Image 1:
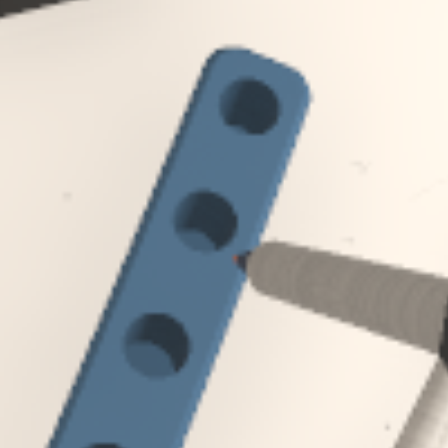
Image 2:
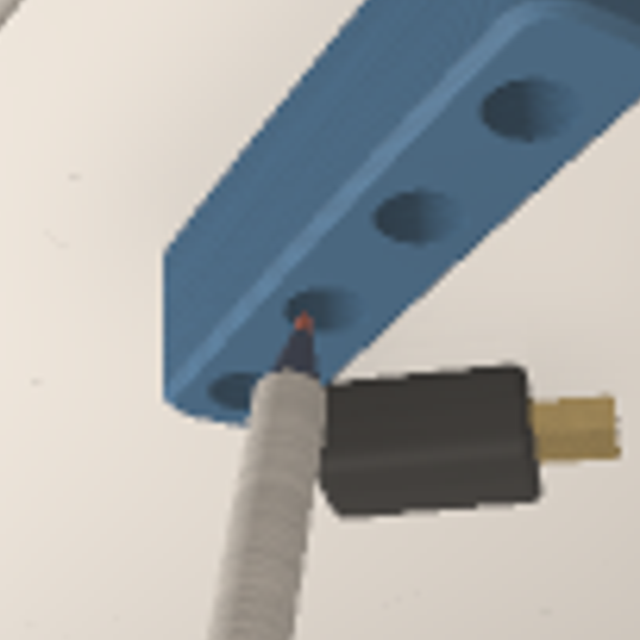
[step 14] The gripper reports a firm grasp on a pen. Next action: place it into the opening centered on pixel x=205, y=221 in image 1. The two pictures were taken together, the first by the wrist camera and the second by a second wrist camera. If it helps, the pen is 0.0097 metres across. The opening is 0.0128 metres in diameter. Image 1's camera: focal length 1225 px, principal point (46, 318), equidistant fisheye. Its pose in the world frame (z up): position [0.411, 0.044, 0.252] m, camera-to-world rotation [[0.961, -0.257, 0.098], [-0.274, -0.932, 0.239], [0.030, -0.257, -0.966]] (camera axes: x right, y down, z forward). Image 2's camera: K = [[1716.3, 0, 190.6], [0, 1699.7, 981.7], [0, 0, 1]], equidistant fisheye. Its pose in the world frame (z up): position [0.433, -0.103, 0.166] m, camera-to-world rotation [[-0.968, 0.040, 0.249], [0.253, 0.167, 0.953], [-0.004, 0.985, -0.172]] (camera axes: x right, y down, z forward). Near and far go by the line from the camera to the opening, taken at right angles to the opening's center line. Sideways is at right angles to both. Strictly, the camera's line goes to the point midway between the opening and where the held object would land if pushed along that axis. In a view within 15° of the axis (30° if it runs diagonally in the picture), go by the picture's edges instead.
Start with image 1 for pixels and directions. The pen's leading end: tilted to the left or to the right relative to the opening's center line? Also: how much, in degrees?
Left, 18°

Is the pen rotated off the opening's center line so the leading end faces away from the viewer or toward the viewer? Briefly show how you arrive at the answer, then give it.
Leading end at (235, 258)
50 mm back along its center line: (343, 288)
If it were straight, that would be at (293, 156)
The difference has a component of 81.7 px toward the viewer
At about 6.15 px/mm, that's 81.7 / 6.15 = 13.3 mm
Its rear end leans asin(13.3 / 50) = 15° that way, so its leading end points away from the viewer
Answer: Away

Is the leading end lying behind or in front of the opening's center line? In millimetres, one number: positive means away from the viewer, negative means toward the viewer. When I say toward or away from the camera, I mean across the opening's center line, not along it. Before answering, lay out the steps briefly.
Image 1: leading end at (235, 258), opening at (205, 221)
Image 2: leading end at (305, 315), opening at (327, 311)
Let g be the gap along the axis, d the offset away from image 1's camera, and s the offset to the right in image 1
s ≈ 8.3 mm
In image 1 it looks -3.9 mm out along the axis: 0.37 g + 0.93 d - 0.04 s = -3.9
In image 2 it looks 0.5 mm out along the axis: 0.84 g + 0.44 d - 0.3 s = 0.5
Solving: g = 7.0 mm, d = -6.6 mm
Answer: -6.6
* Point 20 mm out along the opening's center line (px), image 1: (222, 184)
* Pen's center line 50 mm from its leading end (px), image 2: (264, 551)
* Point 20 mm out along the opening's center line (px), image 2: (331, 428)
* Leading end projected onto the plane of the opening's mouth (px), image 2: (304, 273)
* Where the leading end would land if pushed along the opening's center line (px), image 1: (228, 269)
